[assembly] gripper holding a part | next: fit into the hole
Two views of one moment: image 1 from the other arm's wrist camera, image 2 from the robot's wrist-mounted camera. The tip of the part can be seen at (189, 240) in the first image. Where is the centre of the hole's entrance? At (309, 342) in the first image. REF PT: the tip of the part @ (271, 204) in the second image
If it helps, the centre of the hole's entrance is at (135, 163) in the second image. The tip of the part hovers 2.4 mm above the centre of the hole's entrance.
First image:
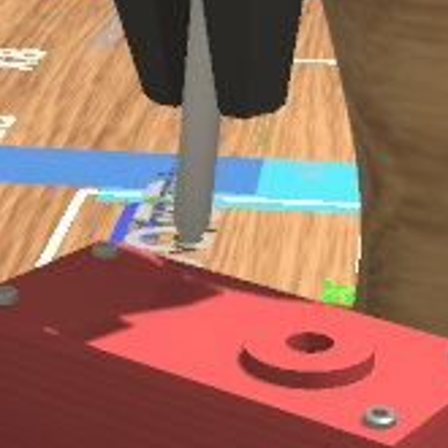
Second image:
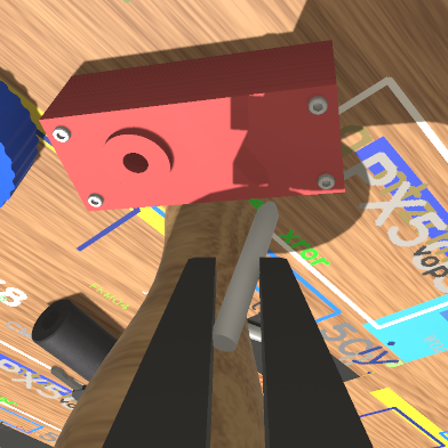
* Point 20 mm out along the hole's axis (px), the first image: (312, 223)
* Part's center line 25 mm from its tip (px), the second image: (250, 264)
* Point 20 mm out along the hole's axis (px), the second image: (116, 207)
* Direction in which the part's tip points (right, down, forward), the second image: [0.28, -0.62, 0.73]
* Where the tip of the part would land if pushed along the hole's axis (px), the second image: (271, 199)
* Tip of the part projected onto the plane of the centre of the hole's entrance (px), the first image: (189, 253)
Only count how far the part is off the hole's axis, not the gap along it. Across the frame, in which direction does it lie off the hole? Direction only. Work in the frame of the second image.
right
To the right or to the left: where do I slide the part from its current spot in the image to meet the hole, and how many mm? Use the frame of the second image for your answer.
To the left, 44.1 mm
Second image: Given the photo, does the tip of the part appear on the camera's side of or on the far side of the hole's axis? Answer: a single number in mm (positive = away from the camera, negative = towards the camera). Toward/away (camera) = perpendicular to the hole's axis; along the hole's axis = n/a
1.8
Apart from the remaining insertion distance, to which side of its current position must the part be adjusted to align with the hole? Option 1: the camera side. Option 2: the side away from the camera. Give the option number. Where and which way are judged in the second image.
1
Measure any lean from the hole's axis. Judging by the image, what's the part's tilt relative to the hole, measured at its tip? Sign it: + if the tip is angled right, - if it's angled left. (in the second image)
10°
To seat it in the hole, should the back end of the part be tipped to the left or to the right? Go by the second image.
right
